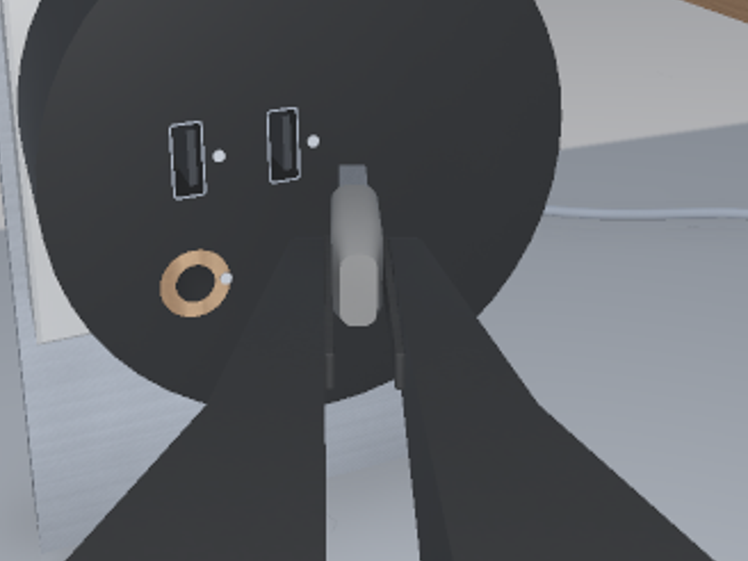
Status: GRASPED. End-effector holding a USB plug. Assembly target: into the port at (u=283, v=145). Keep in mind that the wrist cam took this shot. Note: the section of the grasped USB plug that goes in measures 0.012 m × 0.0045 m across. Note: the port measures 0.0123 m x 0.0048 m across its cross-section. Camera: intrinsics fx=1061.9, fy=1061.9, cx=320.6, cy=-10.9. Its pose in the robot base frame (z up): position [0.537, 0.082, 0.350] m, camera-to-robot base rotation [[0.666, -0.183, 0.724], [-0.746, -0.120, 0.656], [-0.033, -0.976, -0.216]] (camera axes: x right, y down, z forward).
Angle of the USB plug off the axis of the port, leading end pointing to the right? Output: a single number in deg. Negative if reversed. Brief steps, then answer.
Leading end at (351, 199)
30 mm back along its center line: (357, 282)
If it were straight, that would be at (429, 280)
The difference has a component of 67.7 px to the left
At about 6.74 px/mm, that's 67.7 / 6.74 = 10.0 mm
Its back end leans asin(10.0 / 30) = 19° that way, so its leading end points to the right
Answer: 19

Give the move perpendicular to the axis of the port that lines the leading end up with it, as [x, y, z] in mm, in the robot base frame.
[-7.8, 4.3, 8.0]

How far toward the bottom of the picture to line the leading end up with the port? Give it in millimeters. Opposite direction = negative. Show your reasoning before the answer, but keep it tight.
Leading end at (351, 199), port at (283, 145)
Gap along the axis ≈ 8.2 mm
Pushed straight in, it lands at (334, 181)
Its miss has a component of 42.8 px toward the bottom of the picture
Scale that way ≈ 5.55 px/mm
Offset = 42.8 / 5.55 = 7.7 mm
Answer: -7.7

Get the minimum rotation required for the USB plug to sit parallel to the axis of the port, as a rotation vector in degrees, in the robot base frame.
[1, -1, 20]

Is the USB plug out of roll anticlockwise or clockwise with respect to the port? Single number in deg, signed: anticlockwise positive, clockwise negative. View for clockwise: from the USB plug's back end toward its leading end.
-2

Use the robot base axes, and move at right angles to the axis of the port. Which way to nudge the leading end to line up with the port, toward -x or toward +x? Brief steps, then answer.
Move to the right ≈ -9.2 mm, along [0.88, -0.48, -0.03]
Move toward the bottom of the picture ≈ -7.7 mm, along [-0.03, 0.02, -1.00]
x: -9.2 × 0.88 + -7.7 × -0.03 = -7.9 mm
Answer: -x

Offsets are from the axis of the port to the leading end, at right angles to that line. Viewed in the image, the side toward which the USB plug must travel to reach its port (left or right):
Left

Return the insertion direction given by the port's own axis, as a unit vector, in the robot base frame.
[0.48, 0.88, 0.00]

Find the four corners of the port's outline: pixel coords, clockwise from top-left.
(268, 112), (295, 108), (298, 177), (271, 181)

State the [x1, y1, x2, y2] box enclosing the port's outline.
[268, 108, 298, 181]

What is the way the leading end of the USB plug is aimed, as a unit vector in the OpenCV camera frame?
[0.00, -0.19, 0.98]

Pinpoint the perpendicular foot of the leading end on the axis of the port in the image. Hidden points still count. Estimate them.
(298, 162)
